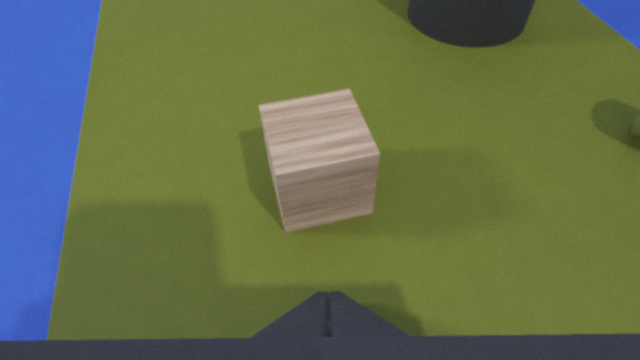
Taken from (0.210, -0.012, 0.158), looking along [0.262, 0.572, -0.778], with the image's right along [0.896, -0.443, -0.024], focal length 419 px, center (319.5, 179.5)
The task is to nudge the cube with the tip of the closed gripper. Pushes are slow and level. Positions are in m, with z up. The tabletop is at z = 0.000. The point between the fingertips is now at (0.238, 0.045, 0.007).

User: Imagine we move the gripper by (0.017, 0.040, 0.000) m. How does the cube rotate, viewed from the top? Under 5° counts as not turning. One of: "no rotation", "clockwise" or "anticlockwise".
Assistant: no rotation

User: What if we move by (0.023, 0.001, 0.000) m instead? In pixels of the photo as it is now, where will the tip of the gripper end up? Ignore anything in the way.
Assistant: (380, 272)

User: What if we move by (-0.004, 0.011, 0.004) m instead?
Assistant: (306, 273)

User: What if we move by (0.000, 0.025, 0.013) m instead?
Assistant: (299, 229)

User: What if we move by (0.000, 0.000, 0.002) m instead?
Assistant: (329, 297)
